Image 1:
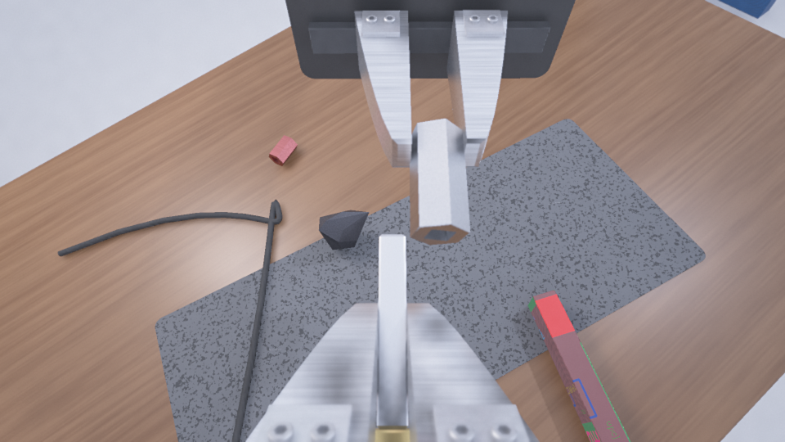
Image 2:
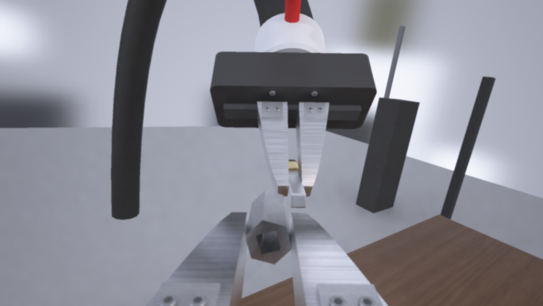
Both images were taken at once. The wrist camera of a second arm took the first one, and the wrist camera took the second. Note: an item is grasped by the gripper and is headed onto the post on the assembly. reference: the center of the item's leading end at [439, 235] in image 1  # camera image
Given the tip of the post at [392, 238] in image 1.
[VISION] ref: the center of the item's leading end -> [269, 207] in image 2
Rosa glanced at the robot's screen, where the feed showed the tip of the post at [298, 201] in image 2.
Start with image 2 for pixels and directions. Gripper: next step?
Roll the item 15 degrees clockwise, as seen from its rear end. Move the item 18.1 mm to the right and 0.8 mm toward the viewer. Then push it straight on.
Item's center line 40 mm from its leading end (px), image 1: [436, 145]
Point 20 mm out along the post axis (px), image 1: [392, 189]
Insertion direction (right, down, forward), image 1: [0.00, 0.92, -0.40]
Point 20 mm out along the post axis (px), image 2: [301, 213]
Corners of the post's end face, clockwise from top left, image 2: [292, 195], [305, 195], [304, 207], [292, 207]
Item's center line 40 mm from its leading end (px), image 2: [268, 237]
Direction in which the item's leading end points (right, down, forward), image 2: [0.01, -0.18, 0.98]
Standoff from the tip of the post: 2.4 mm
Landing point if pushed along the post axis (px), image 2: [269, 205]
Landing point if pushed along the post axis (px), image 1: [440, 241]
